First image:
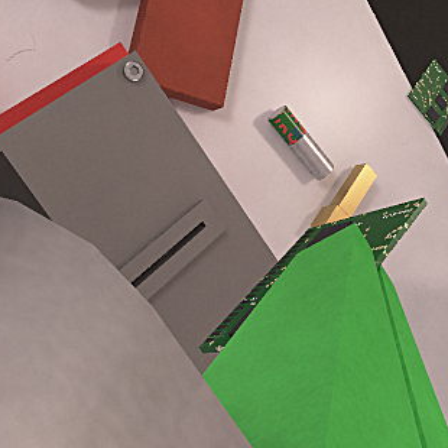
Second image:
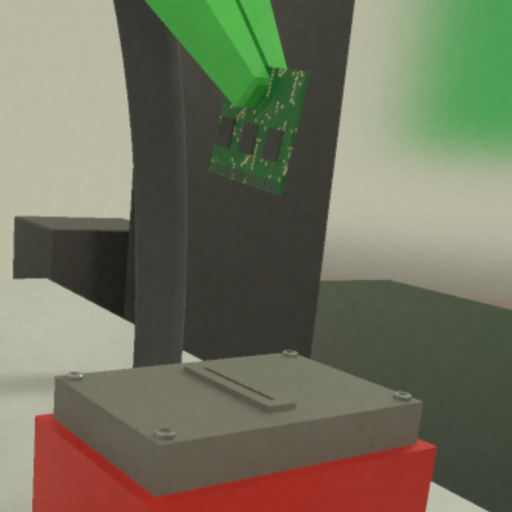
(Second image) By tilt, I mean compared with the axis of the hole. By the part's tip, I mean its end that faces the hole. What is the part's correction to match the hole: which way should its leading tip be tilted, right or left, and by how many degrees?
Right, 7 degrees

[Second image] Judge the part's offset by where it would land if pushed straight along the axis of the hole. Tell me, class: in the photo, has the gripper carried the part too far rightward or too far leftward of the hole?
It has carried it too far leftward.

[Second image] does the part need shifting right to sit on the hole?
yes

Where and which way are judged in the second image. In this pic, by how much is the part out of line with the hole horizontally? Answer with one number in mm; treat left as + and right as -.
+4.8 mm

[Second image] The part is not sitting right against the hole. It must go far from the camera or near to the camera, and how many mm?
Near to the camera, by 5.7 mm.

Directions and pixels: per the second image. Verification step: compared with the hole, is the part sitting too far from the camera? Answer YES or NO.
YES

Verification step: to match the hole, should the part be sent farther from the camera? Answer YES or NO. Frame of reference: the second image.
NO

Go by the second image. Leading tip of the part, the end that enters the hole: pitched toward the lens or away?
Away
